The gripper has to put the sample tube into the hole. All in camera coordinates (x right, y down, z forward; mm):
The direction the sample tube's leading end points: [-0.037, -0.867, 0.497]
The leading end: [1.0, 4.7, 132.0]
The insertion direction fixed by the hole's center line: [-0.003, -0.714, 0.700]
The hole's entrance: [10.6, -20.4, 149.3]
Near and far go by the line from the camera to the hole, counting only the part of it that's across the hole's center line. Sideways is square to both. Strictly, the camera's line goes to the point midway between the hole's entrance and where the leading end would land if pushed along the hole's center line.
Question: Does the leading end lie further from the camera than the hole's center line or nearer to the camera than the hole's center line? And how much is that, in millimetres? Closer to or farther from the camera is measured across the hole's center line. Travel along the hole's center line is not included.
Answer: 5 mm further
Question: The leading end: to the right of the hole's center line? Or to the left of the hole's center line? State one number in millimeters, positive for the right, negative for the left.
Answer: -10
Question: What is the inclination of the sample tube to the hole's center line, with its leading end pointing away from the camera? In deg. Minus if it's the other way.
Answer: -15
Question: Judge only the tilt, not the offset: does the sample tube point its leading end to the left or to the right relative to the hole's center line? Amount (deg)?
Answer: 1 deg left
